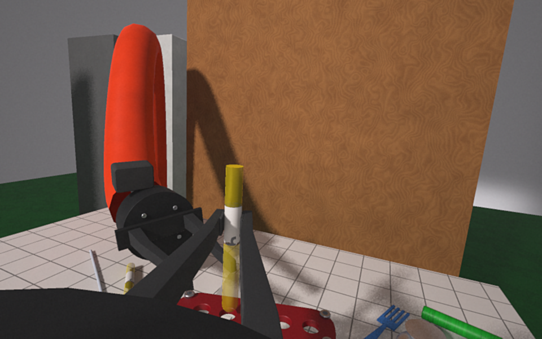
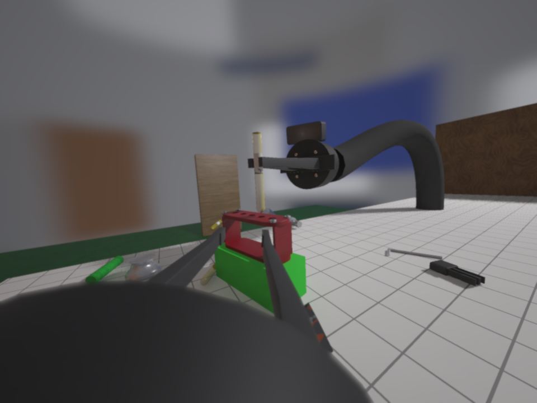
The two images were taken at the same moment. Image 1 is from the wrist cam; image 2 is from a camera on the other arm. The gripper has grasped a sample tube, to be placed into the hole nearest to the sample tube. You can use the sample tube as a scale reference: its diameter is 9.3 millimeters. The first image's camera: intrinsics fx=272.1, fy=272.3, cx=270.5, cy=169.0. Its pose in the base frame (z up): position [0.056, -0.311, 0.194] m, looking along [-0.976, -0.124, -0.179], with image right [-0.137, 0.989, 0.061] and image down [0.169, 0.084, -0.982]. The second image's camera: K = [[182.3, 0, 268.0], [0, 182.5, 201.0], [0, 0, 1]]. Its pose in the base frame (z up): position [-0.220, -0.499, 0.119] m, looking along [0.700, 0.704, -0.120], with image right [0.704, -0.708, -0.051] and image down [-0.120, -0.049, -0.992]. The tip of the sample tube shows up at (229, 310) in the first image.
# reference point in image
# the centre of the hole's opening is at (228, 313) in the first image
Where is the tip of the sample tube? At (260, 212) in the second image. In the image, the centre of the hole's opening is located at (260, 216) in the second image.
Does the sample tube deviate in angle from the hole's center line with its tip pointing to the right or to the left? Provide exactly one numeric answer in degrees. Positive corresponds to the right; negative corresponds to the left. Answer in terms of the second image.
0

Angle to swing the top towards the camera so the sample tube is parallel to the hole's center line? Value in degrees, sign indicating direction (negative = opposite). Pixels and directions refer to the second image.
0

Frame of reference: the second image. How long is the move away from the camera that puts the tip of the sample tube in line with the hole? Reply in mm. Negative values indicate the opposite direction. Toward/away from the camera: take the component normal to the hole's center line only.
-3

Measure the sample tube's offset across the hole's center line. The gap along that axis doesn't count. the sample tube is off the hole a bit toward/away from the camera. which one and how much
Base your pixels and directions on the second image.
away, 3 mm
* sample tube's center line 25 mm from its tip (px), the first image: (231, 271)
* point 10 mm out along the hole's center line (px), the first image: (228, 298)
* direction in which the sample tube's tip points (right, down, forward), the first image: [-0.06, 0.98, 0.18]
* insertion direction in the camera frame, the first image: [-0.06, 0.98, 0.18]
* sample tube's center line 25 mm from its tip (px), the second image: (259, 190)
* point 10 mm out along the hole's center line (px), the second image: (260, 207)
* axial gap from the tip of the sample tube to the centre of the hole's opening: 4 mm
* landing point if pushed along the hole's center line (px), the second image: (261, 216)
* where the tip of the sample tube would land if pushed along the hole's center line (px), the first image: (229, 316)
